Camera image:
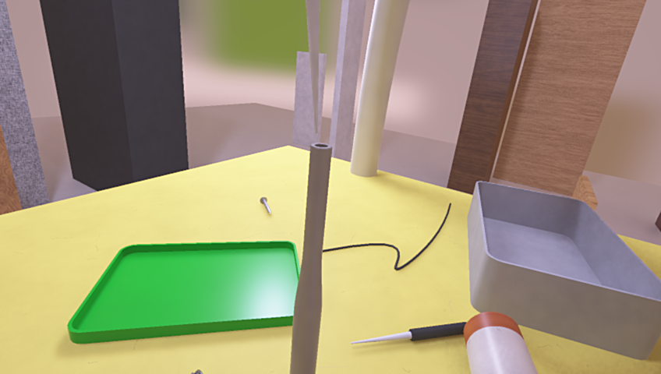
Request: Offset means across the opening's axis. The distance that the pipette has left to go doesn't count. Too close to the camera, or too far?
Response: Too close.
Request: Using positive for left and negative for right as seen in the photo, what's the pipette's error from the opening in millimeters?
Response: +3 mm
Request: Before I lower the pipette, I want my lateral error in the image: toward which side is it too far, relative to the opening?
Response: The left.
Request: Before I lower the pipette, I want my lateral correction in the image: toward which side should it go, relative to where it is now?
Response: The right.
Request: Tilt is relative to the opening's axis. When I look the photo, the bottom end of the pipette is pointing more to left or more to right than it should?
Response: right
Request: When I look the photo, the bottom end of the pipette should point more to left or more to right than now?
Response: left
